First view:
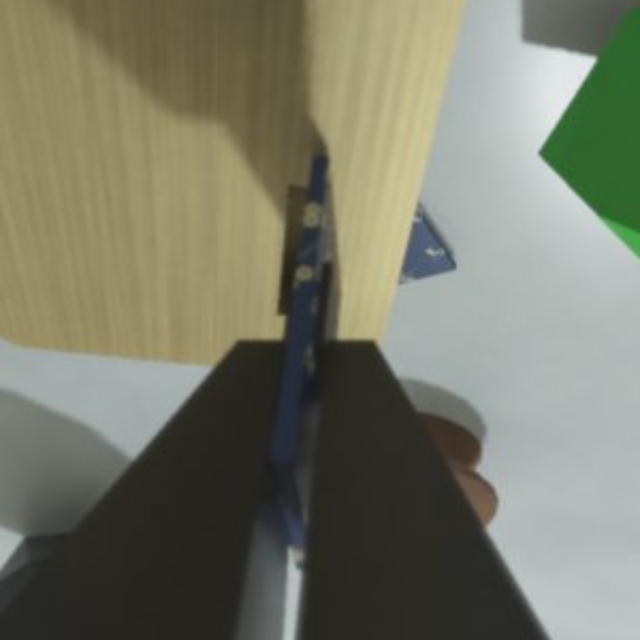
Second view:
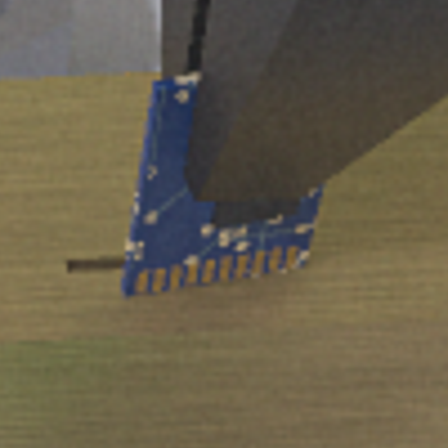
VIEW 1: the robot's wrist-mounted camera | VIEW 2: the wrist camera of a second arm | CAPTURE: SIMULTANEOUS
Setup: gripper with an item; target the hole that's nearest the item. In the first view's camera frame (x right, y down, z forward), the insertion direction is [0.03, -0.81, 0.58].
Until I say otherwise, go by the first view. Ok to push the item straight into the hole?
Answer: Not yet. Twist the item 9° clockwise, as seen from its back end. Move the item 3.5 mm left and 5.4 mm farther from the camera. Then slide it straight in.

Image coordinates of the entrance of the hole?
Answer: (291, 256)

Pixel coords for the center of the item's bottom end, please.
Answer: (328, 229)

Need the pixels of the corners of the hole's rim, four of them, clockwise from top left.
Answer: (288, 184), (308, 186), (293, 317), (276, 315)

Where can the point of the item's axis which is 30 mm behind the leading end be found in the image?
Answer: (295, 507)

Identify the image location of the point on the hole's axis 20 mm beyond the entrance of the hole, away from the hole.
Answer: (272, 425)

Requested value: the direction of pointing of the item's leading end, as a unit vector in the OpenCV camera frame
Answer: [0.05, -0.82, 0.58]

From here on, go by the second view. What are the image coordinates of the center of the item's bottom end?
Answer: (212, 278)

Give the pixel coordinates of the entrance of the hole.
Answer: (160, 261)

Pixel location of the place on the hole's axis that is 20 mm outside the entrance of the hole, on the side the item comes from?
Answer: (186, 134)

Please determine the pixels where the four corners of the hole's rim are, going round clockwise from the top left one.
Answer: (65, 260), (253, 250), (256, 262), (68, 272)

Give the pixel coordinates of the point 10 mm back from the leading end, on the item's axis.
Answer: (224, 215)

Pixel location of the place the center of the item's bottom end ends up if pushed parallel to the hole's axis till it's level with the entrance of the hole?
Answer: (212, 280)

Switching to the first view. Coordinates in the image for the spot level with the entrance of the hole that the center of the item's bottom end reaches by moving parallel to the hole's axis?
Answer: (328, 227)
